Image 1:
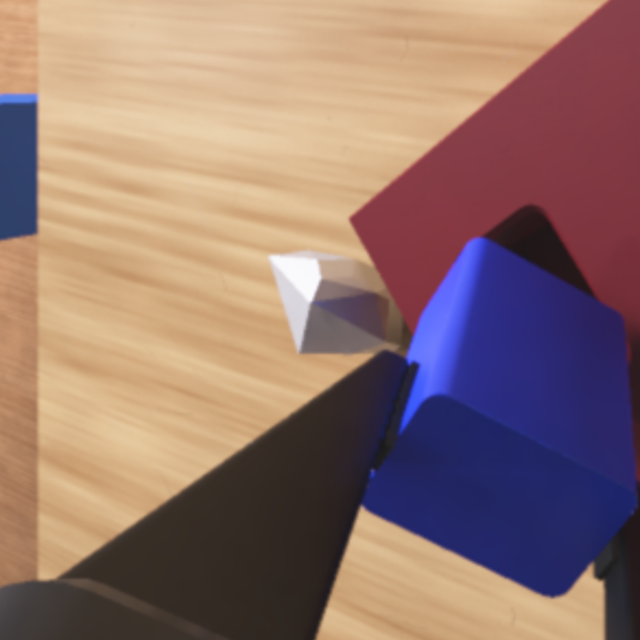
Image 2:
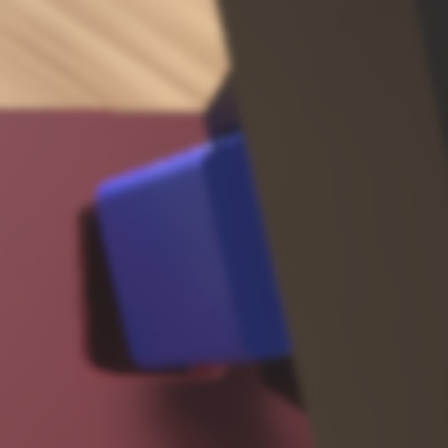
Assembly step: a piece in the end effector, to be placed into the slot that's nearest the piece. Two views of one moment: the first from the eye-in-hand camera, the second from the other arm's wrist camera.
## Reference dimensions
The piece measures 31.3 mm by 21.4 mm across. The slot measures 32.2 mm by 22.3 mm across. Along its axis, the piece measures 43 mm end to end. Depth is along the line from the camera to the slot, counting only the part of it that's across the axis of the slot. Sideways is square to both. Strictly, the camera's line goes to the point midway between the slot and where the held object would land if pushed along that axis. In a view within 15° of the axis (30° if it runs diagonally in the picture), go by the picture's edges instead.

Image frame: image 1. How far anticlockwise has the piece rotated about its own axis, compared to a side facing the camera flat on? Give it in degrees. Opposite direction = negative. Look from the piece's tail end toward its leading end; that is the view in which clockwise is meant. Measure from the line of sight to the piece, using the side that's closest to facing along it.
-24
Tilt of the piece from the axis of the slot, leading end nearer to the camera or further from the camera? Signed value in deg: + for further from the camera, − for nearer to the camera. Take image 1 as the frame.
15
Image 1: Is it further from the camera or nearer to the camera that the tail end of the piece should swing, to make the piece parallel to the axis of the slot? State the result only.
further
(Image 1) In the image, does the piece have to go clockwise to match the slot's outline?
Yes.
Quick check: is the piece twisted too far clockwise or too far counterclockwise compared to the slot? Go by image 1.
counterclockwise
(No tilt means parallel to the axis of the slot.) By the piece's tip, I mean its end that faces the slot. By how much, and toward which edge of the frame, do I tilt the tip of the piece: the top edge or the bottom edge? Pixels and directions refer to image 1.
25° toward the bottom edge
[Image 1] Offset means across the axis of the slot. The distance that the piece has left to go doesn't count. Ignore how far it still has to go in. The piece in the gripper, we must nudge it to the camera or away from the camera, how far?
Away from the camera, 2 mm.
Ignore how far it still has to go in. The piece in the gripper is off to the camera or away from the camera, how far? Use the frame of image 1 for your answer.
To the camera, 2 mm.
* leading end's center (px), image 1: (522, 321)
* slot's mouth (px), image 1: (538, 310)
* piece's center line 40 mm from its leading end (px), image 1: (500, 484)
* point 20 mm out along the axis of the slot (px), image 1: (479, 341)
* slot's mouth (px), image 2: (152, 288)
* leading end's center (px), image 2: (173, 263)
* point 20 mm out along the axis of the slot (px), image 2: (174, 223)
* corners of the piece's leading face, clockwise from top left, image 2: (92, 187), (211, 155), (252, 338), (135, 371)
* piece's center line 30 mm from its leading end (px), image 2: (250, 246)
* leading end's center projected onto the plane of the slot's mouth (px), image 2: (163, 292)
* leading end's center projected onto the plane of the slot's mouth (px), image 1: (547, 308)
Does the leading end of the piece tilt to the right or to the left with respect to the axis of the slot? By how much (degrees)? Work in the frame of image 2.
left, 19°
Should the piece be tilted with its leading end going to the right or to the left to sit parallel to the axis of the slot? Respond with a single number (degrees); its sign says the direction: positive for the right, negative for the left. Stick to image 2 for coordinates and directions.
19
